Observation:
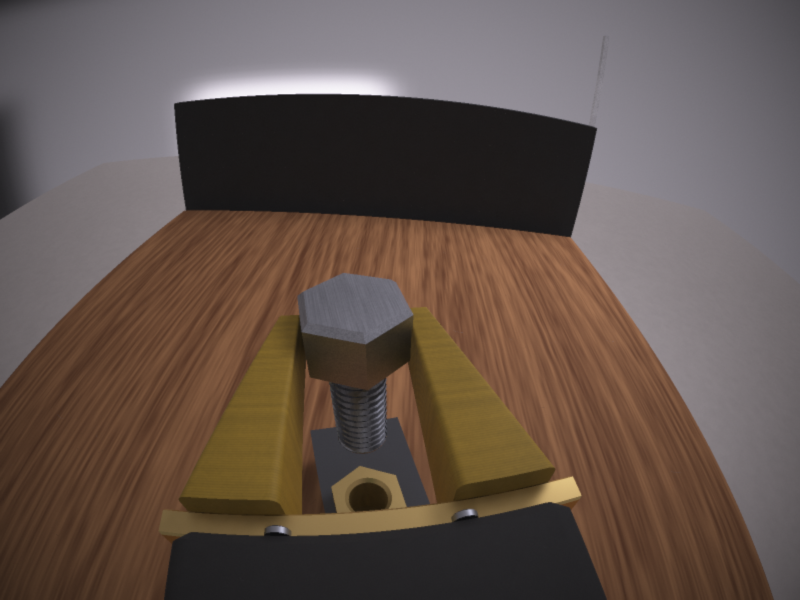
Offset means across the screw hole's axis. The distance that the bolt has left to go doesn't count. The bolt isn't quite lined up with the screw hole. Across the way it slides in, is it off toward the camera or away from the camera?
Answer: toward
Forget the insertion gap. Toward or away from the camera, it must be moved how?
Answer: Away from the camera
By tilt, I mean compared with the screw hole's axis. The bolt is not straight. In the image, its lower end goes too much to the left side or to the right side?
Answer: right
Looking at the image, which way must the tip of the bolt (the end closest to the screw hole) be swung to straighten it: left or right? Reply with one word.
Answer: left
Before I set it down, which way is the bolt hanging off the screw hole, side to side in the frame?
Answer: Left
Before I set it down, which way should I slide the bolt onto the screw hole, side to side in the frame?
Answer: Right
